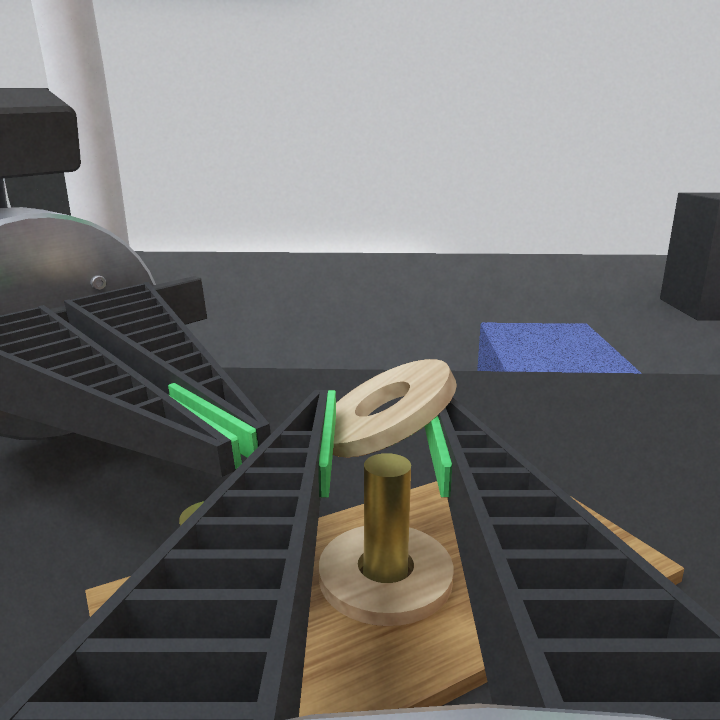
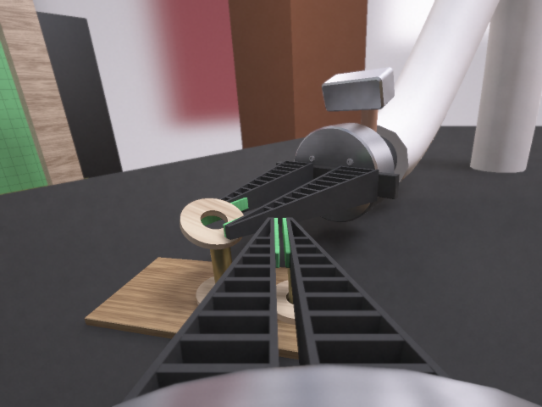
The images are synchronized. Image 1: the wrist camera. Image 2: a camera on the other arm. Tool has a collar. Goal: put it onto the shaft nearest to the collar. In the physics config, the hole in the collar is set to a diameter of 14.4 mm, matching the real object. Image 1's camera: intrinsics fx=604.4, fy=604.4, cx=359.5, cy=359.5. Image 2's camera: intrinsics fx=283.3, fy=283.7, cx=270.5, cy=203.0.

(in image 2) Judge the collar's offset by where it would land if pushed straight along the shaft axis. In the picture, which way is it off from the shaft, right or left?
left
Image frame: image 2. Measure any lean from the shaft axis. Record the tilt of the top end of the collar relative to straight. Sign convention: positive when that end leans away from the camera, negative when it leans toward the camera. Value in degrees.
-24°
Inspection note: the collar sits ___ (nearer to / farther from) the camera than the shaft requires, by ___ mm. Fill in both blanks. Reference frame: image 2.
Nearer to, 0.8 mm
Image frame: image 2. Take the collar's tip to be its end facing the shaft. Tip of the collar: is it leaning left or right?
Left.
